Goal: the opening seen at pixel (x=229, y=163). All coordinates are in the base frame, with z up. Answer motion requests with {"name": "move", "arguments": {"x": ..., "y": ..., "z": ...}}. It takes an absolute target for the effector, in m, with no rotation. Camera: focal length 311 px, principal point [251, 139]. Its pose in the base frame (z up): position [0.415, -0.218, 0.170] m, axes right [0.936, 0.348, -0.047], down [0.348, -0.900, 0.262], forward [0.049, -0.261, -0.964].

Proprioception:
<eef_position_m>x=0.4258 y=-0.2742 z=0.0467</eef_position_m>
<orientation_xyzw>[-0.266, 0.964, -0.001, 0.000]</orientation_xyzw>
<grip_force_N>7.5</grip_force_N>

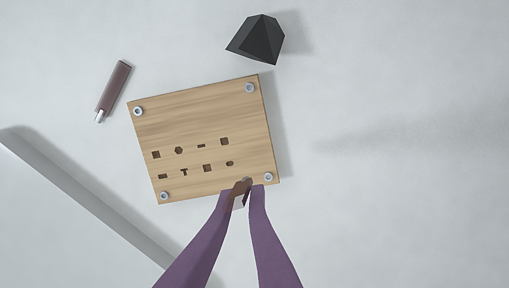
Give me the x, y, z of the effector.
x=0.4258 y=-0.2742 z=0.0467

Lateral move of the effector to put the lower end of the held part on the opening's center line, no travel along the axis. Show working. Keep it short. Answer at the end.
Now at x=0.4258 y=-0.2742 z=0.0467
Move by x=-0.0093 y=-0.0056 z=0.0000
x: 0.4258 - 0.0093 = 0.4165
y: -0.2742 - 0.0056 = -0.2798
z: 0.0467 + 0.0000 = 0.0467
Answer: {"name": "move", "arguments": {"x": 0.4165, "y": -0.2798, "z": 0.0467}}

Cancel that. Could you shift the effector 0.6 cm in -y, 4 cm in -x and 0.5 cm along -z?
{"name": "move", "arguments": {"x": 0.3858, "y": -0.2802, "z": 0.0417}}
